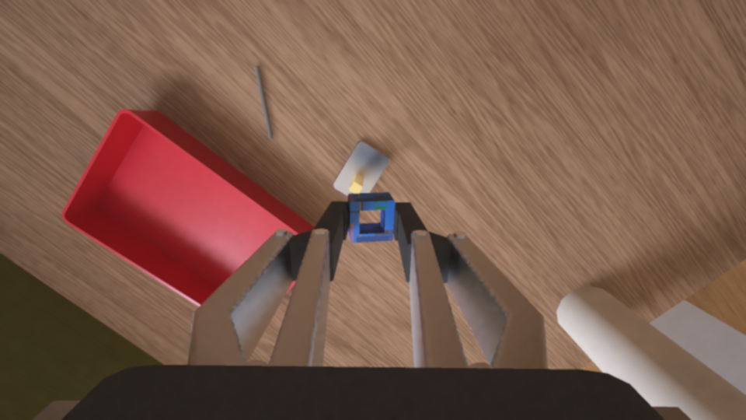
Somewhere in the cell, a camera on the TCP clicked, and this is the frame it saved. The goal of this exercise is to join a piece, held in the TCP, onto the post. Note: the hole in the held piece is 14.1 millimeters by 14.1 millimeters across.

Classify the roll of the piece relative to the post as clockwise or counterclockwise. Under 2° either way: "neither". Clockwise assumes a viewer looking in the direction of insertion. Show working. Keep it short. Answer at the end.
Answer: Across its leading end, its midline runs from [347, 213] to [389, 211]
Matched to the post, that would run from [350, 202] to [385, 221]
So it's rolled about 31° counterclockwise
So: counterclockwise

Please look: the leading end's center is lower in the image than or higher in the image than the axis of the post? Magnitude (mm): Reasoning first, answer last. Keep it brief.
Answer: Leading end at [368, 212], post at [355, 188]
Gap along the axis ≈ 76.0 mm
Pushed straight on, it lands at [369, 184]
Its miss has a component of 3.8 px up in the image
Scale that way ≈ 1.19 px/mm
Offset = 3.8 / 1.19 = 3.2 mm
So: higher, 3.2 mm

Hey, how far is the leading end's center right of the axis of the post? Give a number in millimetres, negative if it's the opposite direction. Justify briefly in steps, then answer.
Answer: Leading end at [368, 212], post at [355, 188]
Gap along the axis ≈ 76.0 mm
Pushed straight on, it lands at [369, 184]
Its miss has a component of 13.9 px right
Scale that way ≈ 1.21 px/mm
Offset = 13.9 / 1.21 = 11.5 mm
So: 11.5

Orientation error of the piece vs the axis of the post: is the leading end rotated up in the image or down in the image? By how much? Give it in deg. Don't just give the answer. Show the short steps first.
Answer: Leading end at [368, 212]
10 mm back along its center line: [371, 219]
If it were straight, that would be at [368, 217]
The difference has a component of 2.0 px down in the image
At about 1.71 px/mm, that's 2.0 / 1.71 = 1.2 mm
Its rear end leans asin(1.2 / 10) = 7° that way, so its leading end points up in the image
So: up, 7°

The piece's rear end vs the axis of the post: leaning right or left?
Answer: right

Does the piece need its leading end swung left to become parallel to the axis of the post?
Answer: no

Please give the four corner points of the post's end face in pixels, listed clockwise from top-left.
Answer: [354, 181], [362, 187], [357, 195], [348, 190]

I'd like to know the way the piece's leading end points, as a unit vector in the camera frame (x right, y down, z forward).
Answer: [-0.16, -0.40, 0.90]

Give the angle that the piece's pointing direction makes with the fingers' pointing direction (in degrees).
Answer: 11°

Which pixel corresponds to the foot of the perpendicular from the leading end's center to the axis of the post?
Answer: [349, 217]
